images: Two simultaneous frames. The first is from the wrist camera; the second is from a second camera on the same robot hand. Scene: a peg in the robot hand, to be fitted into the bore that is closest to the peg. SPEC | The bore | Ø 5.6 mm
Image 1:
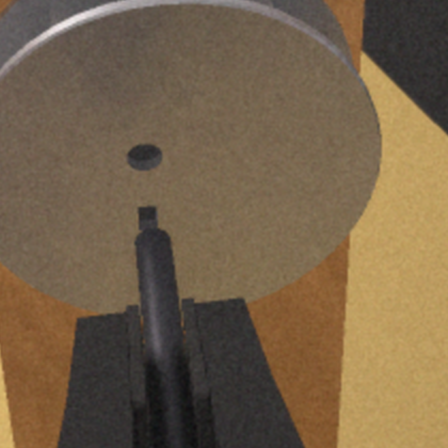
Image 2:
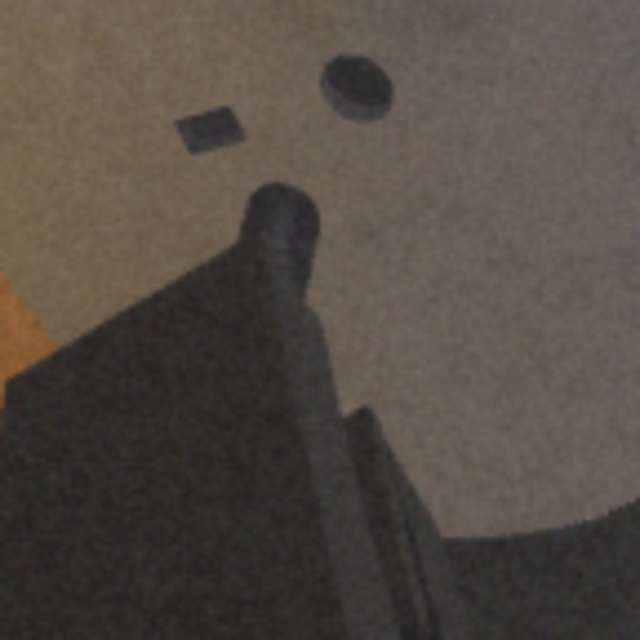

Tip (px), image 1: (152, 239)
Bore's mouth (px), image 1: (144, 157)
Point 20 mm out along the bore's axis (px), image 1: (156, 273)
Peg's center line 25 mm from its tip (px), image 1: (172, 412)
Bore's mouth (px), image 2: (356, 88)
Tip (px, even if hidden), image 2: (284, 213)
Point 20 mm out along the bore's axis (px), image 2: (296, 285)
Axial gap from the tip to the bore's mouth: 12 mm
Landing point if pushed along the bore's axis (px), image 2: (322, 99)
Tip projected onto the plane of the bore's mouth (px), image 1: (145, 171)
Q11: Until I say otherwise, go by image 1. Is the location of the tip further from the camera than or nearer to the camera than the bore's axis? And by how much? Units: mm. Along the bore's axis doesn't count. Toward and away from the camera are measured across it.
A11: Further, 3 mm
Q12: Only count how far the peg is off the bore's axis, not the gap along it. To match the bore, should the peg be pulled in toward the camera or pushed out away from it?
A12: Pulled in
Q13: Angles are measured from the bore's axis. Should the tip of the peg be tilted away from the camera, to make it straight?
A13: No
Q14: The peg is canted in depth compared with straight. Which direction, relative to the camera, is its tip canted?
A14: Away from the camera
